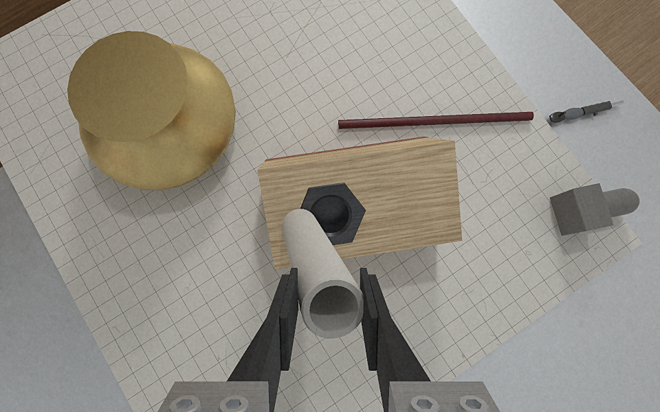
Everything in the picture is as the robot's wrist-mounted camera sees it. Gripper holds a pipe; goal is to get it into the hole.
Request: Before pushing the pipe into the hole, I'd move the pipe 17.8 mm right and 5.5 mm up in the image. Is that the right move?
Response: Not yet. Swing the pipe's rear end 6° left, pivoting on its tip. Then make that move, and guide it straight in.
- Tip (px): (299, 226)
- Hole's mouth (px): (330, 215)
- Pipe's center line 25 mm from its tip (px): (304, 236)
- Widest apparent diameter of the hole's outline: 37 px
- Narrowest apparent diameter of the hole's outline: 36 px
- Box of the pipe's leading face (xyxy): [282, 208, 317, 242]
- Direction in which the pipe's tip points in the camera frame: [-0.16, -0.18, 0.97]
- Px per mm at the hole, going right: 1.7
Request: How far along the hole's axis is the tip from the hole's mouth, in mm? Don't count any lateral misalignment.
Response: Unclear from nearly end-on: about 0 to 17 mm. A side view would settle it.
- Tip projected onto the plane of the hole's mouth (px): (299, 225)
